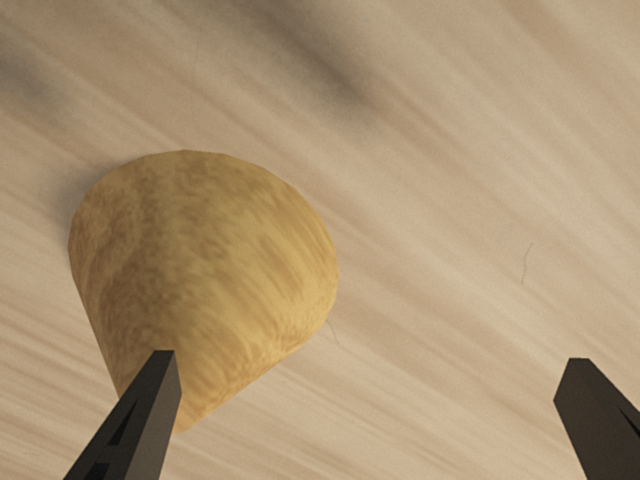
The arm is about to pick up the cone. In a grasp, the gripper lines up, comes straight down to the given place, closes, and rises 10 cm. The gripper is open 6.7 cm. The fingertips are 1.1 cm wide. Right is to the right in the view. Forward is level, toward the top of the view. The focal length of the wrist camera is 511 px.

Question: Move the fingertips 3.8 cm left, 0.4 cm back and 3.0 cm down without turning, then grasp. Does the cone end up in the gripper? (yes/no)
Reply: no

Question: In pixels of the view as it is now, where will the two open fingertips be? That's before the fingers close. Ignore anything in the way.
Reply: (45, 284) and (337, 290)

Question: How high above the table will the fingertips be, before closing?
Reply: 2.9 cm
